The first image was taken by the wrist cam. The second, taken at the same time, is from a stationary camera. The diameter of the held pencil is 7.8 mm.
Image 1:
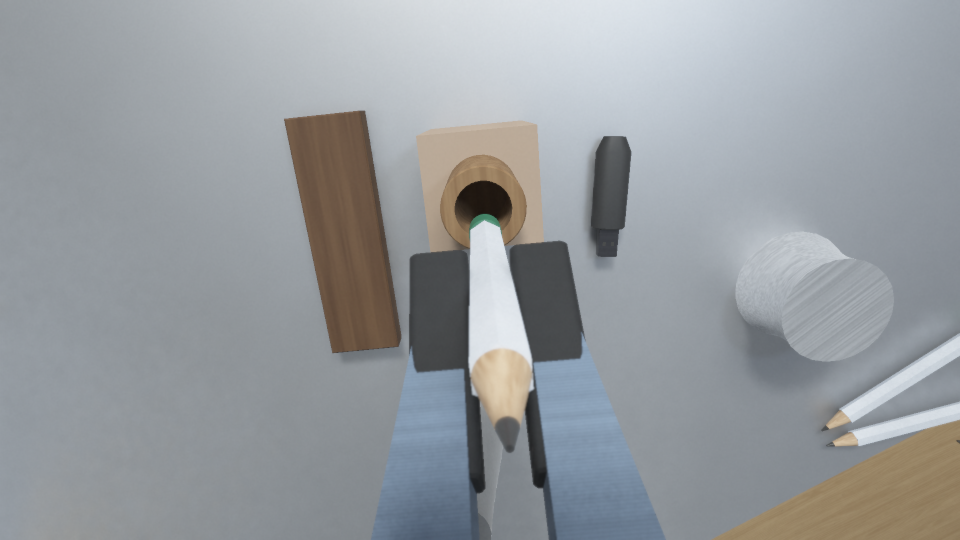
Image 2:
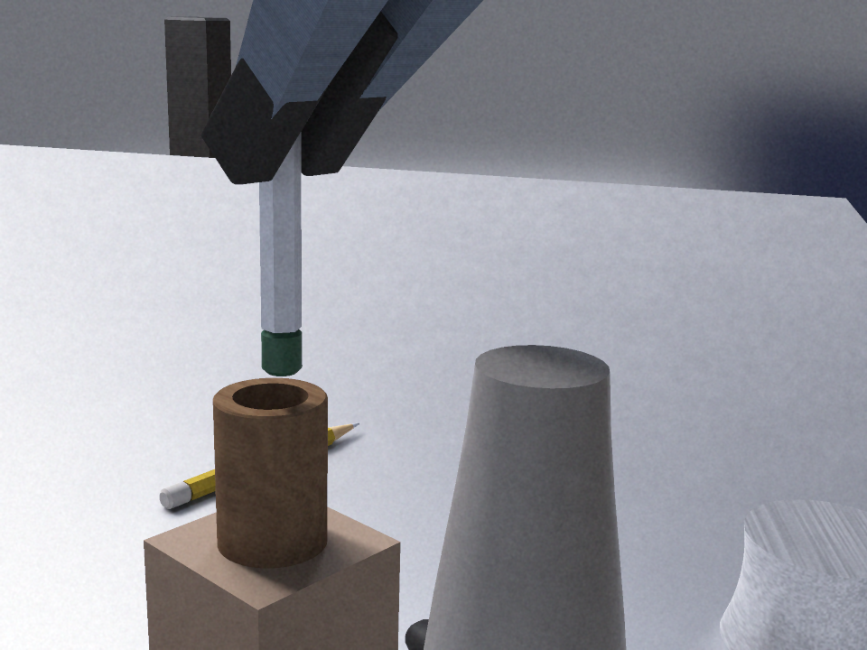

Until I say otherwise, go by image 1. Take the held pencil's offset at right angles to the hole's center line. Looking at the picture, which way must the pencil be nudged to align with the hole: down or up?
Up
